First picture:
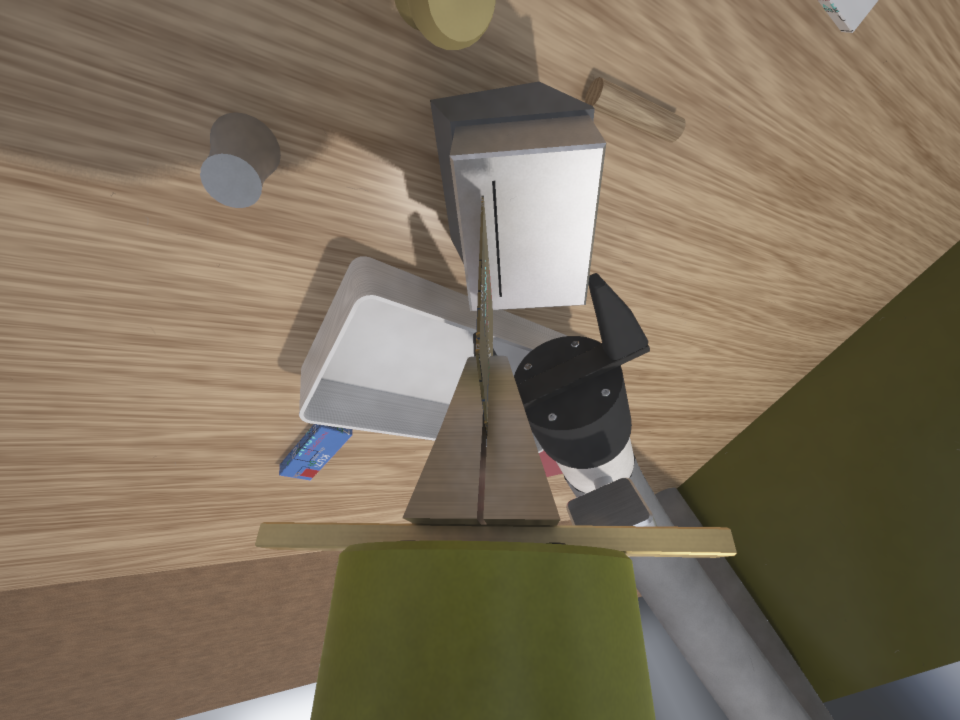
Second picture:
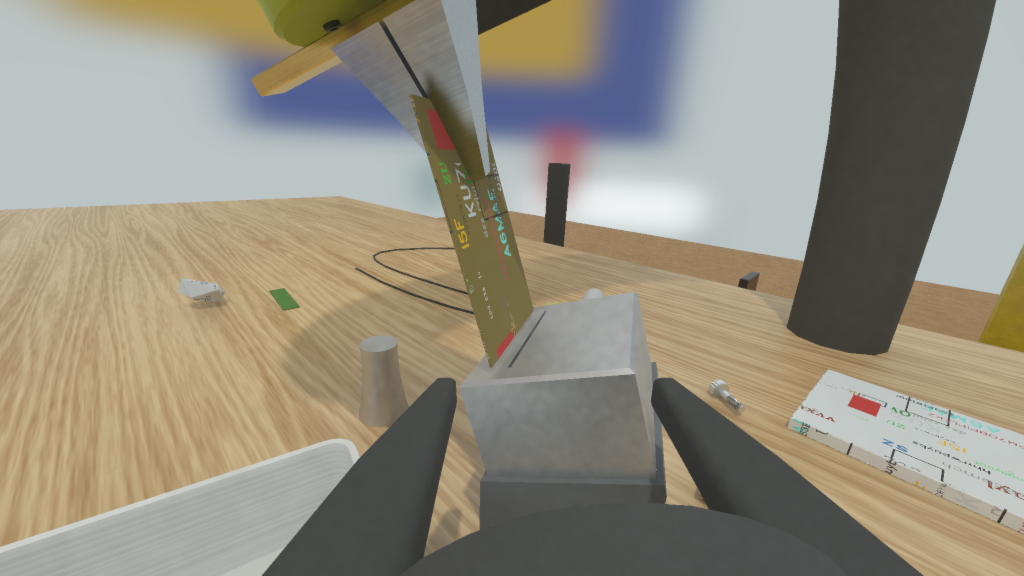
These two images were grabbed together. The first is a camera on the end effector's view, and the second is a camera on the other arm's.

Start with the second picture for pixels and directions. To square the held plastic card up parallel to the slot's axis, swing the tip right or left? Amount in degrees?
0 deg
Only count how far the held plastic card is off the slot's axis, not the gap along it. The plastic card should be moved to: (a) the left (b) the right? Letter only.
b
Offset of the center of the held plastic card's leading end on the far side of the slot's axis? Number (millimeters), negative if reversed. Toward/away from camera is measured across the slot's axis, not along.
-2.1
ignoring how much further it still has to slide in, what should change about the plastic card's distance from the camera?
make it farther
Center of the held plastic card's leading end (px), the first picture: [487, 257]
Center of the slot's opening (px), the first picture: [497, 245]
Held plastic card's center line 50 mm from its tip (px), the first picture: [487, 335]
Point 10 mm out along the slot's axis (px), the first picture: [497, 257]
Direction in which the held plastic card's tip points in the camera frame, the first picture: [0.01, -0.71, 0.71]
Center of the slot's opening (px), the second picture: [530, 334]
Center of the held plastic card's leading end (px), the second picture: [515, 334]
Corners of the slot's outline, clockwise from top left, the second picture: [543, 312], [546, 311], [511, 365], [508, 366]
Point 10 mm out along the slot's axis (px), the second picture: [524, 311]
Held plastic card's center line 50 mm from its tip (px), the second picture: [481, 209]
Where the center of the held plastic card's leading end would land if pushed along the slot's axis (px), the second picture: [517, 340]
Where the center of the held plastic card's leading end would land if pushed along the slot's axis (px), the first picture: [487, 254]
